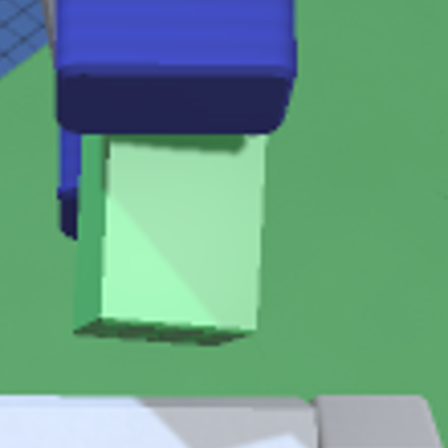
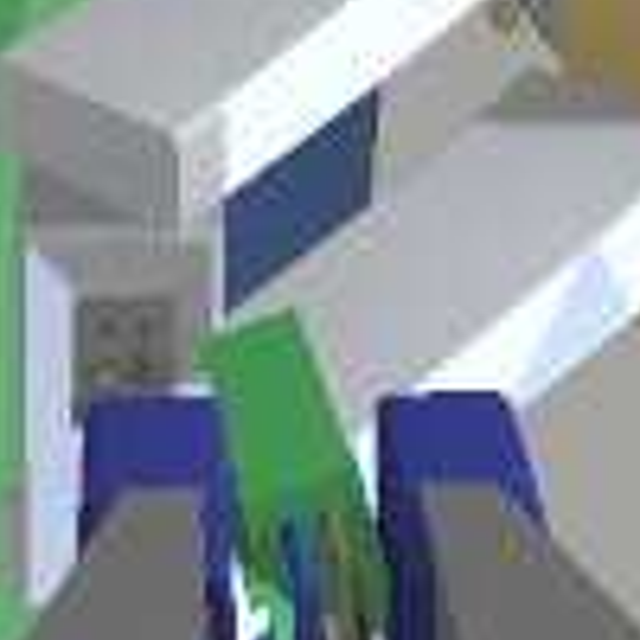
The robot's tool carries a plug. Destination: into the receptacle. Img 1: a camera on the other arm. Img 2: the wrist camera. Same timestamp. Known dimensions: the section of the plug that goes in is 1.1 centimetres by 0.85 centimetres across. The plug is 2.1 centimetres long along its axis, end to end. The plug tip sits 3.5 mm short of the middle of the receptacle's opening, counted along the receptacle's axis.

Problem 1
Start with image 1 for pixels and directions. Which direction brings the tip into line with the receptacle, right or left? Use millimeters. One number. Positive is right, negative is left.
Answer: -0.8
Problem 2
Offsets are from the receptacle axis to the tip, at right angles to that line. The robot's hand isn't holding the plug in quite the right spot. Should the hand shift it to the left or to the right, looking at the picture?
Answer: It should shift it to the left.
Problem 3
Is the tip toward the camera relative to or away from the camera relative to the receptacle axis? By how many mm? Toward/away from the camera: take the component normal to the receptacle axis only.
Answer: Toward, 11.7 mm
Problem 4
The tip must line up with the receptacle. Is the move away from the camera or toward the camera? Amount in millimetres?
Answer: Away, 11.7 mm
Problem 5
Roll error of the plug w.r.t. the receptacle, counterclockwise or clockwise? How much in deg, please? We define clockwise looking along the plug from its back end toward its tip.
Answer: Counterclockwise, 14°
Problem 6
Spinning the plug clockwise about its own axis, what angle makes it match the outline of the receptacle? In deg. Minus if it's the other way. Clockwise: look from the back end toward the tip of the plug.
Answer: 14
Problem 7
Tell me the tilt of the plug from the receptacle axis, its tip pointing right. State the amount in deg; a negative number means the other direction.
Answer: -3
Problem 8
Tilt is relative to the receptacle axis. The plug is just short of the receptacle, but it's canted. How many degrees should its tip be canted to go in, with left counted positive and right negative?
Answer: -3°
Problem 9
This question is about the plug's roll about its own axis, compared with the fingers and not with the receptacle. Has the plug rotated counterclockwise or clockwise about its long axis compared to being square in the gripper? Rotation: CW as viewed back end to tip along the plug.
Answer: Counterclockwise
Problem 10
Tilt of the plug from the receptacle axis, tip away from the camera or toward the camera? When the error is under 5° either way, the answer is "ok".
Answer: Away
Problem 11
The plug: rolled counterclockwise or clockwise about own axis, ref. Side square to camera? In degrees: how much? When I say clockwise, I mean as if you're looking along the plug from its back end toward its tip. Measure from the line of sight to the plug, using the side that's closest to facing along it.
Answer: Counterclockwise, 15°
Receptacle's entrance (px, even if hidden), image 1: x=151, y=420
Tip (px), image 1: x=162, y=335
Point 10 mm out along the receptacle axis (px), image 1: x=151, y=293
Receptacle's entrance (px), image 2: x=123, y=362
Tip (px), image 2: x=262, y=384
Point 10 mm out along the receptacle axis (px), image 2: x=121, y=446
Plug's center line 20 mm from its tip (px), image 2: x=318, y=558
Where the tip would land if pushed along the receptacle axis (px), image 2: x=259, y=356
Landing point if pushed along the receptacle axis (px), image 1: x=162, y=382
